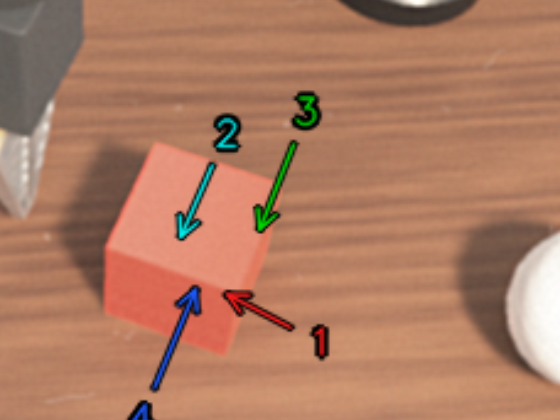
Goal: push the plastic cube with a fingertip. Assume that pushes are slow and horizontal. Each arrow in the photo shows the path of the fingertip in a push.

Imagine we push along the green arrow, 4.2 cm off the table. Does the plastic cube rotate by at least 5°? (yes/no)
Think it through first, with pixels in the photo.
The push goes from [293, 143] to [259, 229].
In the photo, it goes mostly down.
The center of mass is at [190, 250]. Projected to the push's height, it's at [193, 231].
The push's line passes right of the center of mass.
Pushing down, right of the center of mass, turns it clockwise.
Answer: yes
